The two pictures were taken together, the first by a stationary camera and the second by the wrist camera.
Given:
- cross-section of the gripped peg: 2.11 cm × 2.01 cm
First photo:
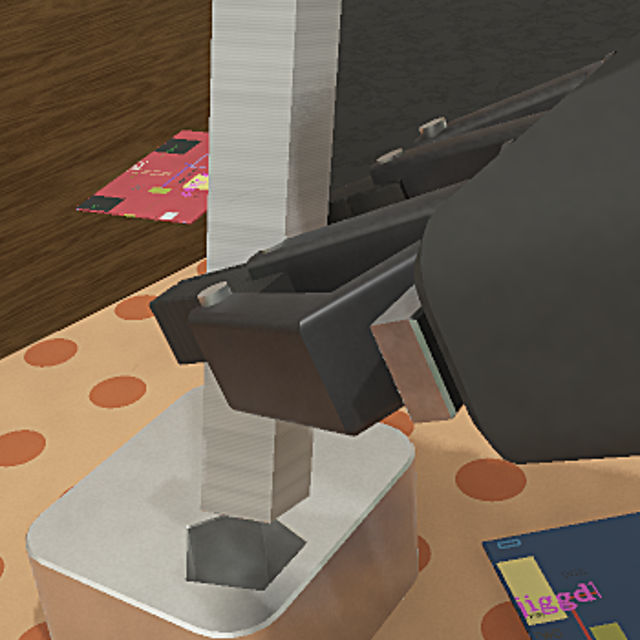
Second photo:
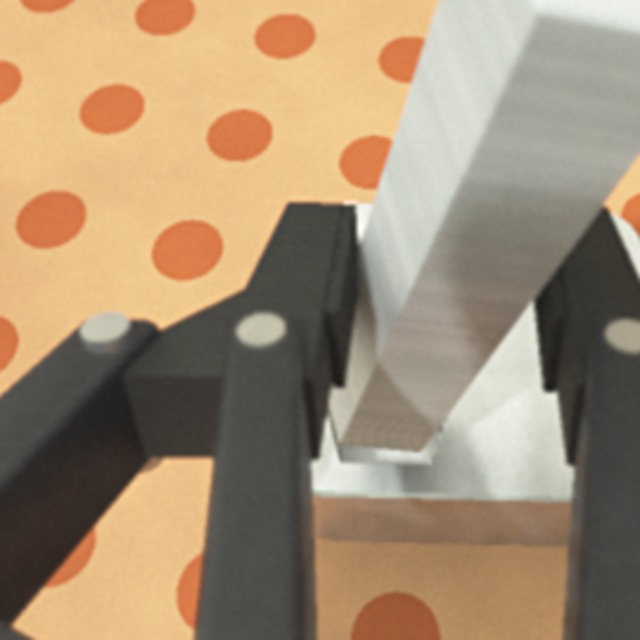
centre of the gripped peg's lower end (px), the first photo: (249, 496)
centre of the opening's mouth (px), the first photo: (240, 547)
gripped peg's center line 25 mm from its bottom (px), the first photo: (255, 370)
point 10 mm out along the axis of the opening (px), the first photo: (234, 507)
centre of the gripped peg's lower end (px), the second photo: (382, 396)
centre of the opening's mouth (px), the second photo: (387, 404)
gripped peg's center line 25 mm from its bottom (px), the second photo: (415, 332)
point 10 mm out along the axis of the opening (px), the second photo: (384, 382)
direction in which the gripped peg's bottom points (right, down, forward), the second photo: [-0.23, 0.46, 0.86]
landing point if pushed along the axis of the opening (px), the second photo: (386, 426)
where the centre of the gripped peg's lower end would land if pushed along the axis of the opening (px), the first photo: (257, 554)
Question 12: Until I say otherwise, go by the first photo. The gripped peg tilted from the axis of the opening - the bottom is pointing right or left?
left
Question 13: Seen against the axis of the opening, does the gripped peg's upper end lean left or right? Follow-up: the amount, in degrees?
9° right
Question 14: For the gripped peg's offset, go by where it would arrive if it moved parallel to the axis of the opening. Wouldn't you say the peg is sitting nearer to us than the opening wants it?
Yes
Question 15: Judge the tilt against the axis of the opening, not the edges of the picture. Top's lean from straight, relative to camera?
10° away from the camera.
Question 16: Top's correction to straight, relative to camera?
10° toward the camera.
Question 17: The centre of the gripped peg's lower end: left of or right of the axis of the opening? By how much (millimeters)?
3.1 mm right
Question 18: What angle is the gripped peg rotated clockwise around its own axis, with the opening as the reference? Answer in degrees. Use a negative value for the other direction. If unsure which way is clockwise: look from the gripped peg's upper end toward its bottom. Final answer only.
0
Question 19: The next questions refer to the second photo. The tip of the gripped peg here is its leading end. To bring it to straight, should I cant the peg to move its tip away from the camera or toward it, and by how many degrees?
Tip toward the camera, 3°
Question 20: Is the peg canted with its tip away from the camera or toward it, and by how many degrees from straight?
Tip away from the camera, 3°
